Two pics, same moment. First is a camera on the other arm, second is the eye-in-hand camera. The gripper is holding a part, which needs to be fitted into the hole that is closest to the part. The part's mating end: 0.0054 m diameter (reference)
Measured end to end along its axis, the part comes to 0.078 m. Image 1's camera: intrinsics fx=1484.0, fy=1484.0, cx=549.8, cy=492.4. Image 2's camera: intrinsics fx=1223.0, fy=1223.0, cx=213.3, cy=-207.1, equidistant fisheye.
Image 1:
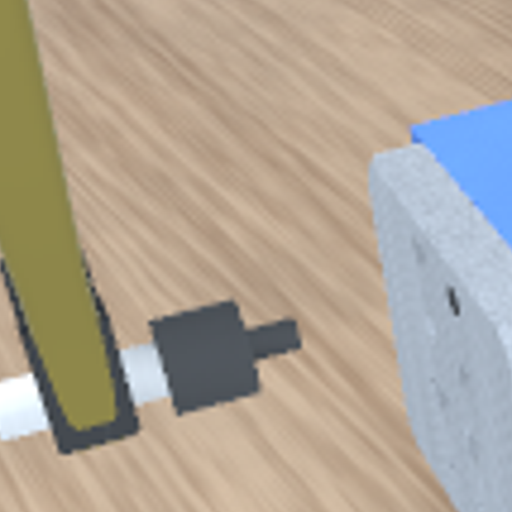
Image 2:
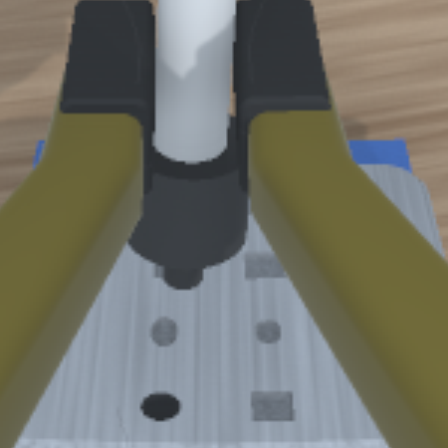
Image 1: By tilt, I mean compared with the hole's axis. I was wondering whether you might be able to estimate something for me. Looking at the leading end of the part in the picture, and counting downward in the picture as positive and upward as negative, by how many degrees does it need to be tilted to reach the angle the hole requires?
-2°

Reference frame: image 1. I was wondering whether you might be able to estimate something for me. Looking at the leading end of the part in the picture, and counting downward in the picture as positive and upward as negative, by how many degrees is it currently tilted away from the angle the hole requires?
+2°

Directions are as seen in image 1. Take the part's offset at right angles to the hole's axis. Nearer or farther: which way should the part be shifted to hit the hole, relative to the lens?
Nearer

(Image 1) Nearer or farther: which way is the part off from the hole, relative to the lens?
Farther

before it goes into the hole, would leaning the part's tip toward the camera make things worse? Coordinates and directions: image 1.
yes

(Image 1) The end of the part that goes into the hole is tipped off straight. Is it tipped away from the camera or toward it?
toward
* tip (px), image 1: (297, 332)
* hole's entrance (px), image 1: (452, 300)
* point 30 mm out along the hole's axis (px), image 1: (281, 351)
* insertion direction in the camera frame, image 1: [0.91, -0.31, 0.26]
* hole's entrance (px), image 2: (160, 406)
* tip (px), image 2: (182, 277)
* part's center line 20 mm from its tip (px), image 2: (188, 157)
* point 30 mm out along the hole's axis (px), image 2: (154, 254)
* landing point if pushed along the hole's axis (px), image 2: (185, 407)
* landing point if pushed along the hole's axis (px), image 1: (445, 289)
